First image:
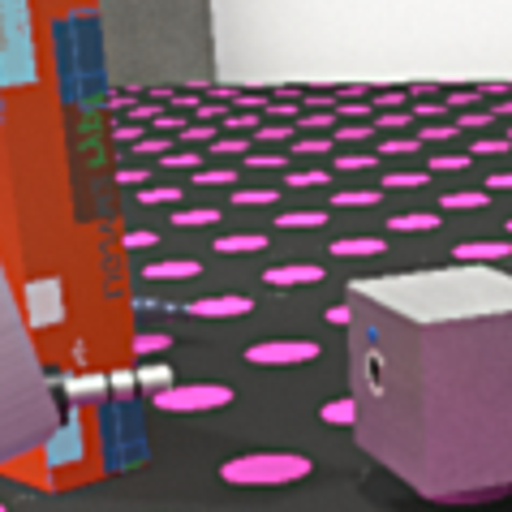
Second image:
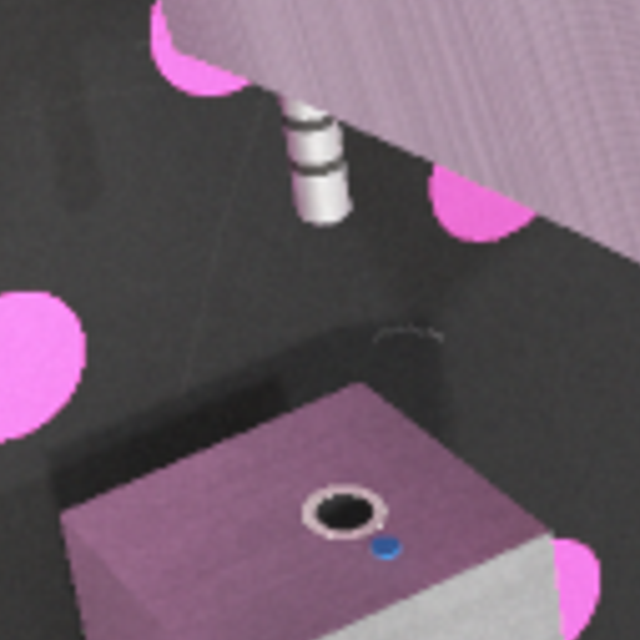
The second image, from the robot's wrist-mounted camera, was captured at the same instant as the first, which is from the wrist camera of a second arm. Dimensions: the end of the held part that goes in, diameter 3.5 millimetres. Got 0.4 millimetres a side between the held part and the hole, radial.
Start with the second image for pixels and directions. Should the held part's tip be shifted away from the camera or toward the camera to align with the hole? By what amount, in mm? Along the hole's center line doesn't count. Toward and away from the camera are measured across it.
away, 2 mm
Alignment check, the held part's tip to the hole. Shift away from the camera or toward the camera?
away
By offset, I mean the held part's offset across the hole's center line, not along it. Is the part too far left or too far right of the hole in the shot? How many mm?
Right, 2 mm
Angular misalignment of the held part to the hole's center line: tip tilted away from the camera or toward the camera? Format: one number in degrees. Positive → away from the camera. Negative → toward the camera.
0
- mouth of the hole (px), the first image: (375,372)
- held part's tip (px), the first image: (170,379)
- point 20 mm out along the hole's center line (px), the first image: (230,393)
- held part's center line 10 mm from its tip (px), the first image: (93,390)
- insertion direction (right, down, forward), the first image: [0.95, -0.19, 0.26]
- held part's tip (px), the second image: (324,215)
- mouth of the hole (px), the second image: (344,512)
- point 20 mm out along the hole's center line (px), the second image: (309,288)
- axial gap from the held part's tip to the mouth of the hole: 28 mm
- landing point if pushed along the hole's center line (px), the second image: (371,533)
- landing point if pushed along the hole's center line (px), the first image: (374,349)
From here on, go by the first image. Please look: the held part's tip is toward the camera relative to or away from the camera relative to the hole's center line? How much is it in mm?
toward, 1 mm
